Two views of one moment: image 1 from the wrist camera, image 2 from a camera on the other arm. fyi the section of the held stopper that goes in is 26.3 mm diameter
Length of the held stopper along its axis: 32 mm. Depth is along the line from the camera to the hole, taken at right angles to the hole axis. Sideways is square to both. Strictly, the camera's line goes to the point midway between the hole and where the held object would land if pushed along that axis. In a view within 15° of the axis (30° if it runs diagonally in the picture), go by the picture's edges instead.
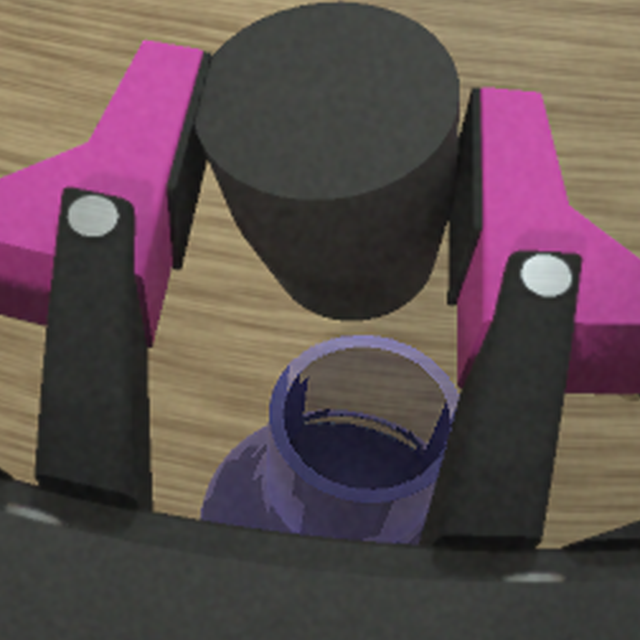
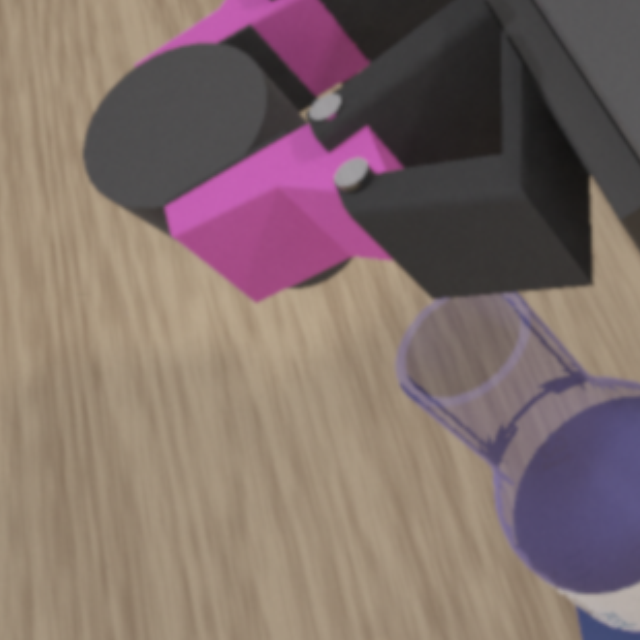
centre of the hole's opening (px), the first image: [367, 416]
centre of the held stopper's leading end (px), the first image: [354, 252]
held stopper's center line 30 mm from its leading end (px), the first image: [326, 102]
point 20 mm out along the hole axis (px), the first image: [380, 365]
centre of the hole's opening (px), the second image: [462, 342]
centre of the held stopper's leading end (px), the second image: [309, 235]
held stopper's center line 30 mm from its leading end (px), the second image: [182, 129]
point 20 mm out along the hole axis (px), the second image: [406, 287]
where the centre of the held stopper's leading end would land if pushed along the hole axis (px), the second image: [455, 371]
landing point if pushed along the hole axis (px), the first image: [330, 392]
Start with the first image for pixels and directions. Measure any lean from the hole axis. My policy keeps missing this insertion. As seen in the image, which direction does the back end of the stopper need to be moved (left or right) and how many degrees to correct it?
Right, 11 degrees
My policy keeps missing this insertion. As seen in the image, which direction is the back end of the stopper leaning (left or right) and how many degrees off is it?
Left, 11 degrees
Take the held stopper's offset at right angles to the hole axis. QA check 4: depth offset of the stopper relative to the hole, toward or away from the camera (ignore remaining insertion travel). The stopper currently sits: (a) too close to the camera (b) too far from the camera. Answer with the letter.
b
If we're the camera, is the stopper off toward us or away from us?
away from us
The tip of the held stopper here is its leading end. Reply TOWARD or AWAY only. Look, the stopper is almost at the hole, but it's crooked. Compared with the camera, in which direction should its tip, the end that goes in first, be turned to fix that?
TOWARD
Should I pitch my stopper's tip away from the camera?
No.
